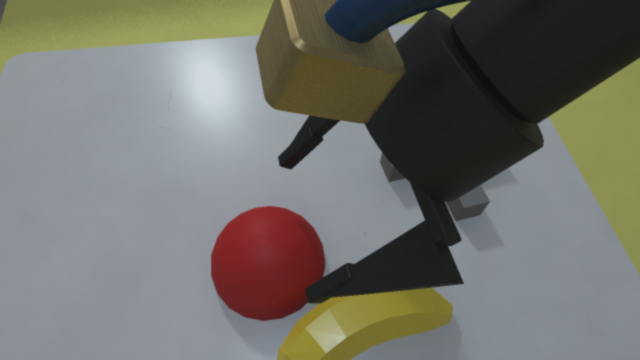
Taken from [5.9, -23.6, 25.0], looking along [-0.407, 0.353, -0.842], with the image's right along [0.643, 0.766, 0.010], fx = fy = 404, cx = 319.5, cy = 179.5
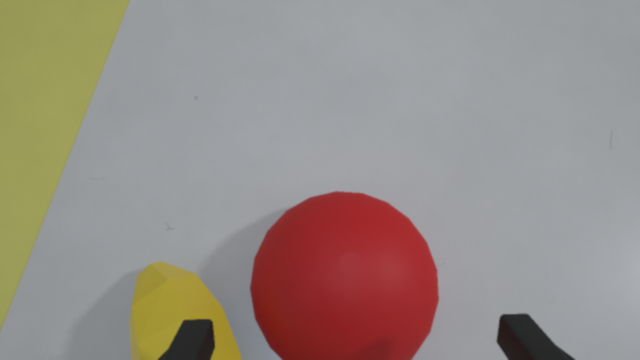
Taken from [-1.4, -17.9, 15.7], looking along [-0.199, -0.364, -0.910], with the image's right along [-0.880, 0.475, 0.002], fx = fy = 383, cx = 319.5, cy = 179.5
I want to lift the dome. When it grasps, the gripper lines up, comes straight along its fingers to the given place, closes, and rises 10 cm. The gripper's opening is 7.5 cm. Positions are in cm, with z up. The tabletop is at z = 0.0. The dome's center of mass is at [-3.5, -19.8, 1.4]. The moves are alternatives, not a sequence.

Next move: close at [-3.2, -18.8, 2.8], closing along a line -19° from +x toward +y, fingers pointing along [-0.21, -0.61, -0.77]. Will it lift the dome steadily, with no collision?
No

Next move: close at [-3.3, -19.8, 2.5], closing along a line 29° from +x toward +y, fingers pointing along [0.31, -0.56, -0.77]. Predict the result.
It slips out of the fingers as they lift.
